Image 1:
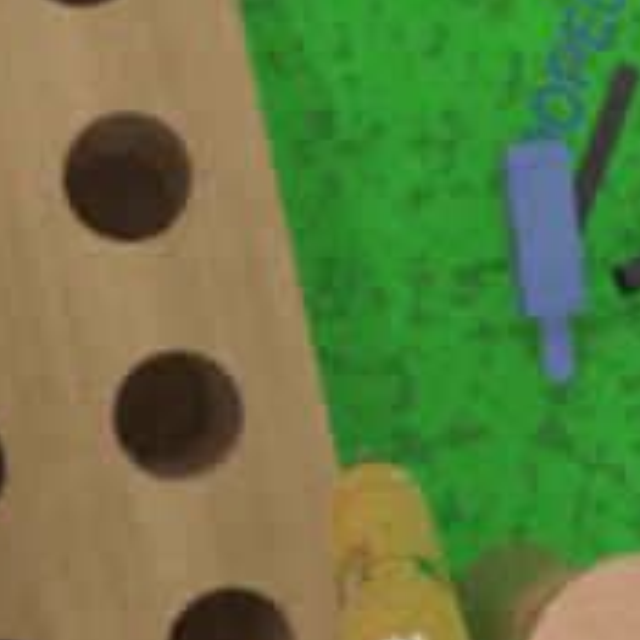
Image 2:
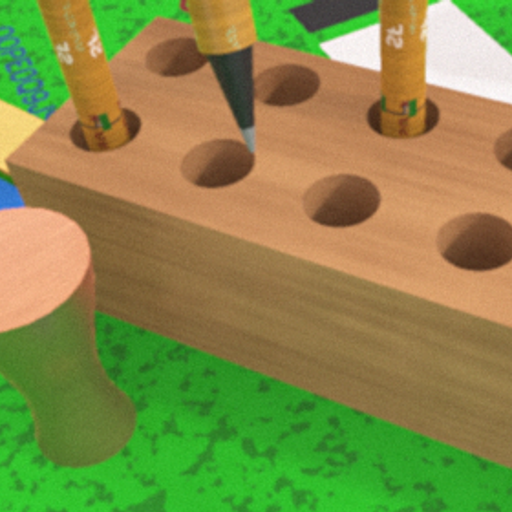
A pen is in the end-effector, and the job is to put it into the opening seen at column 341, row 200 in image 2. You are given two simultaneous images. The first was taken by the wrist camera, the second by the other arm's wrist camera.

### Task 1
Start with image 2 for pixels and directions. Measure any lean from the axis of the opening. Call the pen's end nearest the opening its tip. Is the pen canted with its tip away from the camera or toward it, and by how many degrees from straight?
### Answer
Tip toward the camera, 15°

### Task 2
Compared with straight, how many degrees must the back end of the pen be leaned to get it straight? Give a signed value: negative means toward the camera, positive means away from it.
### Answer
-15°

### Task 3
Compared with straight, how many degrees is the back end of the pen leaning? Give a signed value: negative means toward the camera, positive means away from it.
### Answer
+15°

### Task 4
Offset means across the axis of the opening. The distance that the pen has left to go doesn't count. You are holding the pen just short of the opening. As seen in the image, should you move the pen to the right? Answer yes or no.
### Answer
Yes

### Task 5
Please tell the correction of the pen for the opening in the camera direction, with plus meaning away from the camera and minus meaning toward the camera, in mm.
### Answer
+11.5 mm

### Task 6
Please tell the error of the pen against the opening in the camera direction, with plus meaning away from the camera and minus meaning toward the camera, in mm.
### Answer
-11.5 mm

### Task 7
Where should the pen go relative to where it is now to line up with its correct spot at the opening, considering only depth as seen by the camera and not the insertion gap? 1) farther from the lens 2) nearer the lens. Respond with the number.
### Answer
1

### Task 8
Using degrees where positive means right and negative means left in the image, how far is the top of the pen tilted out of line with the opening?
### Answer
-4°

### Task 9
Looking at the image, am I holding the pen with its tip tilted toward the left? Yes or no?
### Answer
No
